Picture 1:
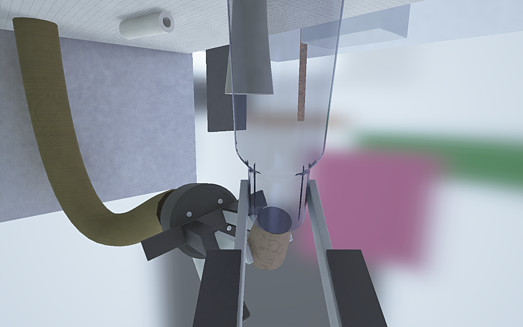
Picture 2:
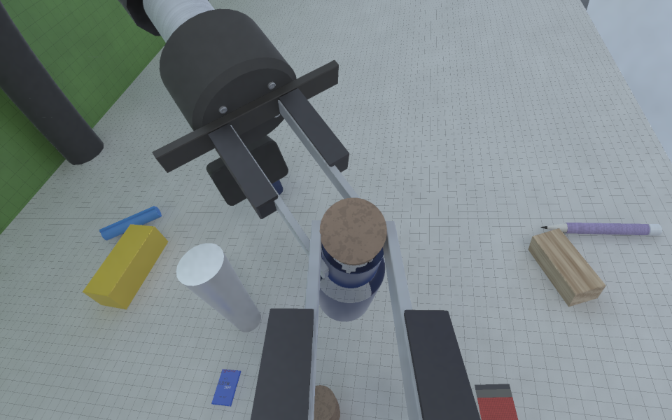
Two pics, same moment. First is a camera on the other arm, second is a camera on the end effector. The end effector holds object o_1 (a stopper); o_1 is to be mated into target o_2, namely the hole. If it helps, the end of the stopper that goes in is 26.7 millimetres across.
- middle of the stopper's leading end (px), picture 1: (274, 219)
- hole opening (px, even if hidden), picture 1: (277, 213)
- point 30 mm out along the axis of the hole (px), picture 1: (275, 247)
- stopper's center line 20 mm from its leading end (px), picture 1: (268, 239)
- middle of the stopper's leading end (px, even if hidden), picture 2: (354, 241)
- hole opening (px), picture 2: (353, 242)
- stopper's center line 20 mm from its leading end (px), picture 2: (353, 235)
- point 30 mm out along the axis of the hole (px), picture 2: (357, 220)
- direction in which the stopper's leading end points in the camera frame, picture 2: [0.07, 0.23, 0.97]
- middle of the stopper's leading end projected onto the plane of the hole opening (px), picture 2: (353, 246)
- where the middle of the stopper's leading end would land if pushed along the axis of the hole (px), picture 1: (274, 211)
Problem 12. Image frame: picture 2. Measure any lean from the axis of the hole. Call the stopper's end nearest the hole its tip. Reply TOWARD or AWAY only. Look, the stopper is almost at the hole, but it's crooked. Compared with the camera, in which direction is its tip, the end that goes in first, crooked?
AWAY
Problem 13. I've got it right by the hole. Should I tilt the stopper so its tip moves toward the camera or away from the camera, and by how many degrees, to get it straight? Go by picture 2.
Tip toward the camera, 11°
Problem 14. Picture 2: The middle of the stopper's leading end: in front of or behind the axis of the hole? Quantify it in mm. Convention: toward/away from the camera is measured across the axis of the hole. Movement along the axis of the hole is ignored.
in front, 2.2 mm
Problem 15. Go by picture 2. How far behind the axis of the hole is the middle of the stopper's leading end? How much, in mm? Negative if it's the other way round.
-2.2
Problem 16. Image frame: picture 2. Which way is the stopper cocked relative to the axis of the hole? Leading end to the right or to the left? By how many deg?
right, 3°
